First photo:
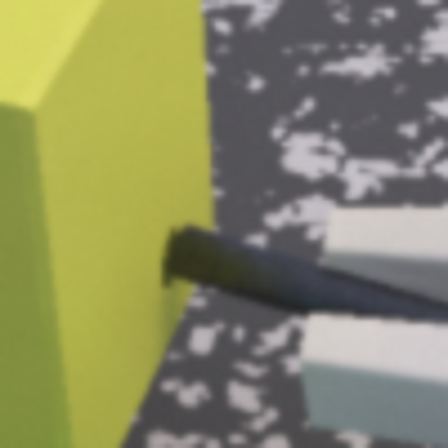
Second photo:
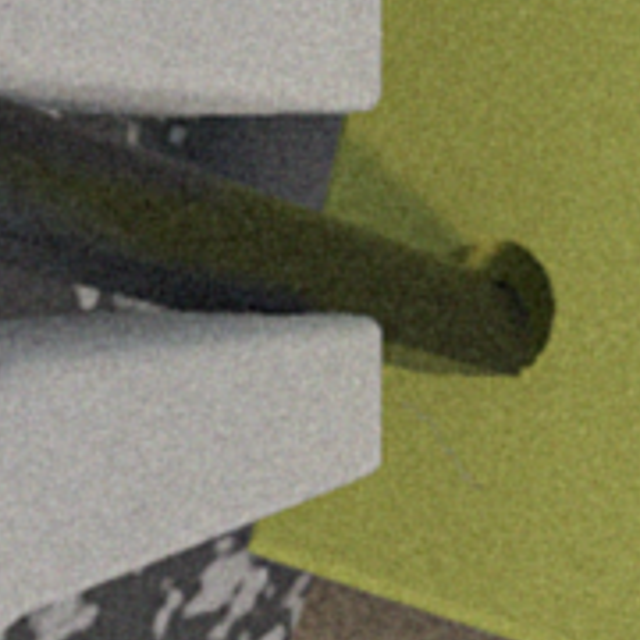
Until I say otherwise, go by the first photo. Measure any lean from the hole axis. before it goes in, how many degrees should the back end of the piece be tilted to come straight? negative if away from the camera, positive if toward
-2°
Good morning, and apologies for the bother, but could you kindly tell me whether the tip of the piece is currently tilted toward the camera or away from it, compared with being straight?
Away
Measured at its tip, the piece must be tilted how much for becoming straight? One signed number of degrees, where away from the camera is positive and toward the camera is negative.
-2°
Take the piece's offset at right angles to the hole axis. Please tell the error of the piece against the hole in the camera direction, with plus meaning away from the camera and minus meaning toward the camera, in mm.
+1.4 mm
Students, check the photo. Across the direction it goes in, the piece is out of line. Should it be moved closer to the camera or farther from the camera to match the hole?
Closer
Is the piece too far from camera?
Yes
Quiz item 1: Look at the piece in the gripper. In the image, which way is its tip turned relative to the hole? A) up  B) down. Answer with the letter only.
A
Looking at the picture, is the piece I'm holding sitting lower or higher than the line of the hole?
higher
